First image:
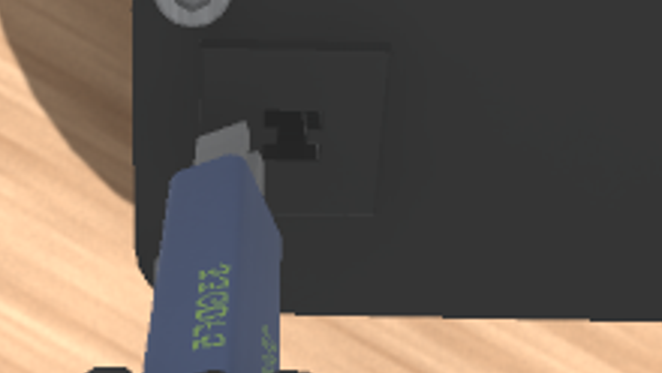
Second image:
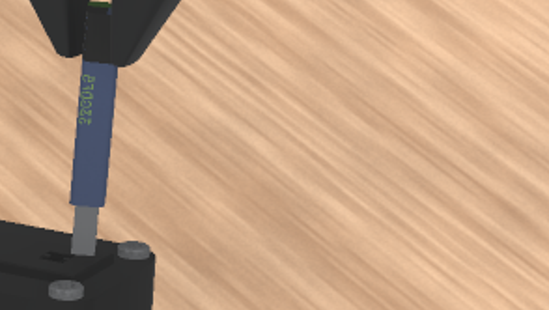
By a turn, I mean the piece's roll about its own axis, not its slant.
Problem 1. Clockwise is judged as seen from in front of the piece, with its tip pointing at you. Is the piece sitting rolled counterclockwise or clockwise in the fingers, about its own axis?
Clockwise
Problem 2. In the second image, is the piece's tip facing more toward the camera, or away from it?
Away
